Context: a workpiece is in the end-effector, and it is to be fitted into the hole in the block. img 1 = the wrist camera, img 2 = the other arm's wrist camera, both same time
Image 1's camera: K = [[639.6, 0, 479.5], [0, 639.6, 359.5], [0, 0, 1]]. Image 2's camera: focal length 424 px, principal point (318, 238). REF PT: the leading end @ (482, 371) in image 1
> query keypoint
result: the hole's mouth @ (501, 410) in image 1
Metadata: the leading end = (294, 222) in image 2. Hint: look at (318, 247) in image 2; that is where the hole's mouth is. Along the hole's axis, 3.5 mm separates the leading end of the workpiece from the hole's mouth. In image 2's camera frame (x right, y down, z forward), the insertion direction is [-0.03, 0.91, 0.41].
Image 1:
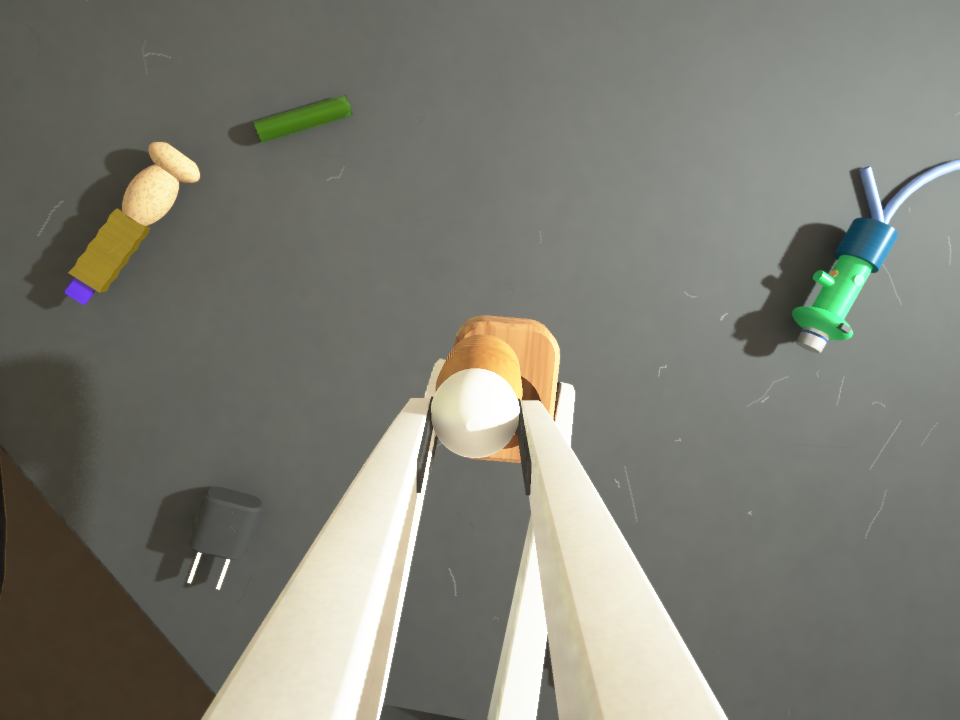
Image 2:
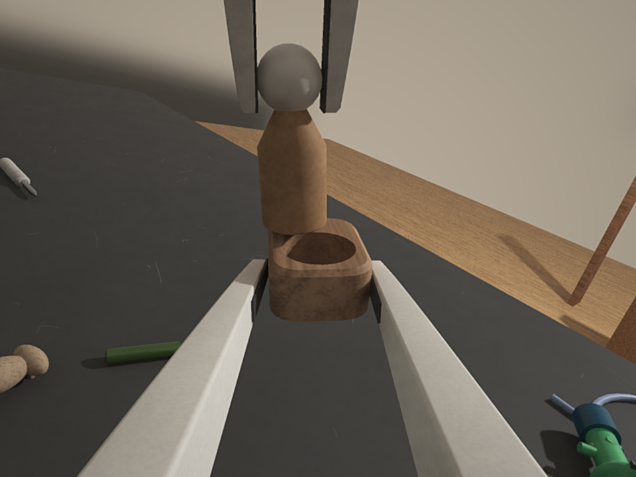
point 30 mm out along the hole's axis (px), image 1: (506, 443)
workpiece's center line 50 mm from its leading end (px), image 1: (473, 421)
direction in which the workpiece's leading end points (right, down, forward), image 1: [0.04, -0.18, 0.98]
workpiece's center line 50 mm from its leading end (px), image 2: (288, 55)
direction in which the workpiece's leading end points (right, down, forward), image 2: [0.01, 0.91, 0.42]
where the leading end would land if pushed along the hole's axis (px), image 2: (294, 232)
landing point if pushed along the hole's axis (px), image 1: (482, 368)
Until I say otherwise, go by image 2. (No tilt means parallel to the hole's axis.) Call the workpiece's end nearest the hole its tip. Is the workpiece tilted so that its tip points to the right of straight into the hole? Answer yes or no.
yes
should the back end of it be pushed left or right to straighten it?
right
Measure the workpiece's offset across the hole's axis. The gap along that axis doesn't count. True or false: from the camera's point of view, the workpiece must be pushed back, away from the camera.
False
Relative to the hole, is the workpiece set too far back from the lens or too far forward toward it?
Too far back from the lens, 11.1 mm.
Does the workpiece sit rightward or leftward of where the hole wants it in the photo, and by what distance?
Leftward, 7.7 mm
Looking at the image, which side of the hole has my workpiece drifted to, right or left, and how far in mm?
Left, 7.7 mm
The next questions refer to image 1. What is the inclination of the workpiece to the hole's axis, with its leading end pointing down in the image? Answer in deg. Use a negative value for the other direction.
0
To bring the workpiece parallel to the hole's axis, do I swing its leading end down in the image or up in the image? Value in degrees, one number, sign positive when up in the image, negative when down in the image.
0
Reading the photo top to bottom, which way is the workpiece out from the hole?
Toward the top
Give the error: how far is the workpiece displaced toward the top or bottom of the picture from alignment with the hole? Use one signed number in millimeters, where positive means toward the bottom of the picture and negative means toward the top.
-12.2 mm
